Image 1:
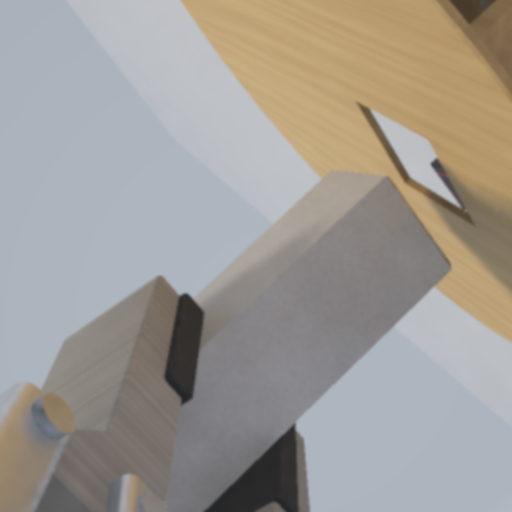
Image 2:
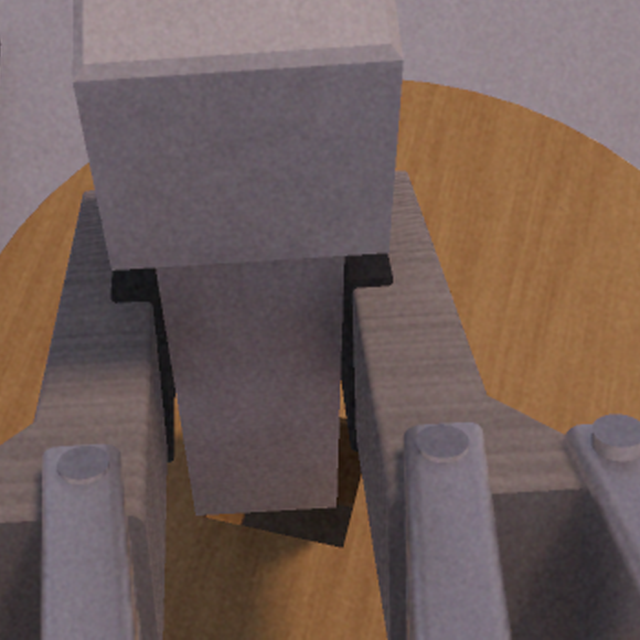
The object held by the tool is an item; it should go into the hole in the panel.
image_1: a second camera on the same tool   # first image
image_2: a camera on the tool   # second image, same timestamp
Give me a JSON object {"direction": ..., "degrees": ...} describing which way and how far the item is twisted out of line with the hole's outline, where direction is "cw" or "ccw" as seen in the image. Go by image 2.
{"direction": "ccw", "degrees": 18}

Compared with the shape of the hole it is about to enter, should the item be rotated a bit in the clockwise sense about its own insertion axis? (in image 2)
Yes

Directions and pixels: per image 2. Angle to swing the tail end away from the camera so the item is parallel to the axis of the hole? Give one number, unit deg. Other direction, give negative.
+6

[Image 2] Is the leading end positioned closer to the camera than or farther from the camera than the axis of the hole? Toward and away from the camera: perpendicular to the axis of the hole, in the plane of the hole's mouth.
Closer

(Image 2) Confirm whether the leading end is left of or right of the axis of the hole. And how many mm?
Left, 3.7 mm

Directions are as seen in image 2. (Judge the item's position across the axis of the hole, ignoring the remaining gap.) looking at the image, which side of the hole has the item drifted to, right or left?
left

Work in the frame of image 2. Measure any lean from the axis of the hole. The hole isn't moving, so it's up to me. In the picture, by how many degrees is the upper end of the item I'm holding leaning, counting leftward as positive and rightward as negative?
-2°
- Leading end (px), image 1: (393, 215)
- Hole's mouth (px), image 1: (415, 163)
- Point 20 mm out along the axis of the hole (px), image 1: (326, 245)
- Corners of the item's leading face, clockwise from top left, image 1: (339, 170), (389, 176), (450, 262), (396, 248)
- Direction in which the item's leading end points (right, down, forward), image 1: [0.72, -0.68, 0.15]
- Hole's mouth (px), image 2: (290, 469)
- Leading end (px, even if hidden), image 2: (262, 448)
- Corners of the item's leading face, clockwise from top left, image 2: (196, 395), (320, 387), (330, 504), (201, 512)
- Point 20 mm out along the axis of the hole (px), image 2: (282, 396)
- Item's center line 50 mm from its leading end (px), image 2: (250, 267)
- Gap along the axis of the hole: 8.4 mm
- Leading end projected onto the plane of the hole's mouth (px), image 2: (265, 477)
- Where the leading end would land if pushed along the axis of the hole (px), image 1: (430, 180)
